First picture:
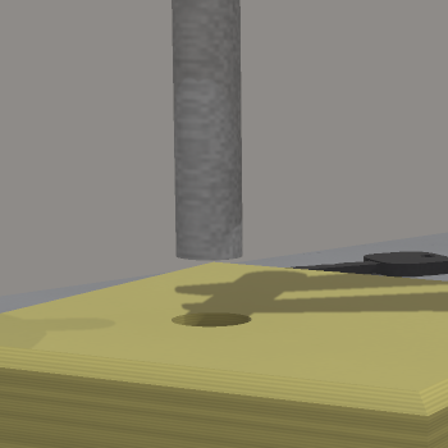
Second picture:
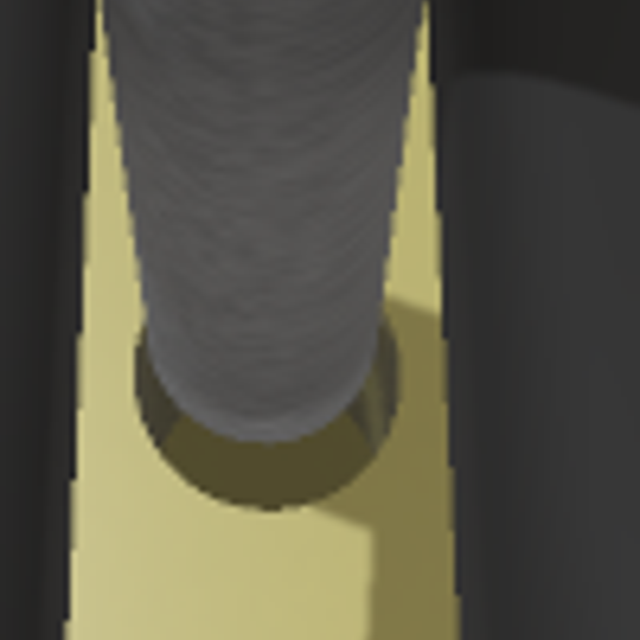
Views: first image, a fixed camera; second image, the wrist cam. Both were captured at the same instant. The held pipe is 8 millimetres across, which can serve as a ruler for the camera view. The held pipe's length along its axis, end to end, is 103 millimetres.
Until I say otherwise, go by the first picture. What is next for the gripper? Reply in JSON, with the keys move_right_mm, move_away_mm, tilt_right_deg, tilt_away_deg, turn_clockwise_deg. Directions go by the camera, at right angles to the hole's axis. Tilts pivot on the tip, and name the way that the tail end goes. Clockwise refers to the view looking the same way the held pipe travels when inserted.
{"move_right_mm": 0.1, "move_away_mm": 0.2, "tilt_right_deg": 0, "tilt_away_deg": 0, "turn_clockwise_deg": 0}
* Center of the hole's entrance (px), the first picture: [211, 319]
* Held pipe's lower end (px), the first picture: [209, 255]
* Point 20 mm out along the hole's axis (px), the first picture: [209, 156]
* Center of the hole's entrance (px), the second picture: [267, 372]
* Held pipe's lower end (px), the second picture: [261, 324]
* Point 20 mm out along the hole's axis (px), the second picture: [267, 254]
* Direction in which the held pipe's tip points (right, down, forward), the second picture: [0.05, 0.43, 0.90]
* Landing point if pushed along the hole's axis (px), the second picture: [262, 367]
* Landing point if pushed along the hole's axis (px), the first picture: [210, 319]
